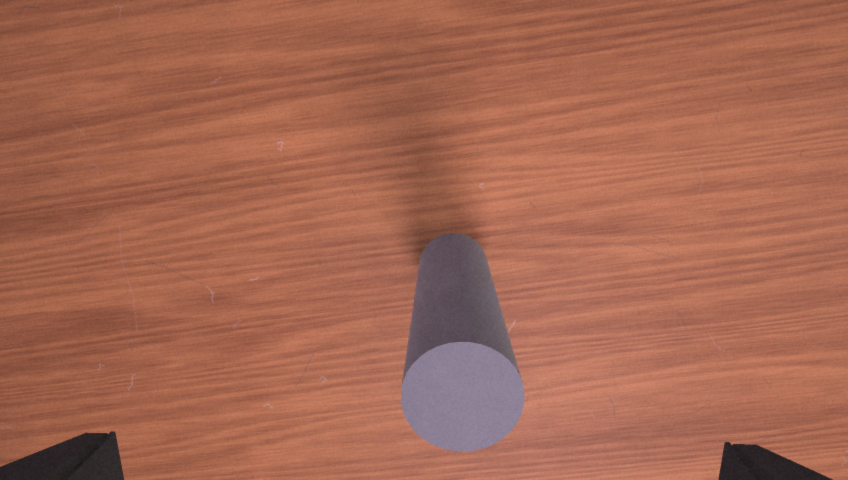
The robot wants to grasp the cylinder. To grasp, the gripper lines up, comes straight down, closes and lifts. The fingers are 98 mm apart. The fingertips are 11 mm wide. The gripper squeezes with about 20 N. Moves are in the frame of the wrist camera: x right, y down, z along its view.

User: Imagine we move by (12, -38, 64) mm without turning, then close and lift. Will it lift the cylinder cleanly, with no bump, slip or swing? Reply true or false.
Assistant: false

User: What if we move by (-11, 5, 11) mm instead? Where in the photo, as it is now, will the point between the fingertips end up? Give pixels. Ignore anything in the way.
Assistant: (355, 464)

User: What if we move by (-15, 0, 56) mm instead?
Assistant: (362, 374)

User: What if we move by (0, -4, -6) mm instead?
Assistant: (415, 458)

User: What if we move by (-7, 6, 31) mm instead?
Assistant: (387, 429)

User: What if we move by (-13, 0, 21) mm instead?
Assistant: (352, 419)

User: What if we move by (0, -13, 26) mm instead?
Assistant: (416, 349)

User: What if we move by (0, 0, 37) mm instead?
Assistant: (417, 395)
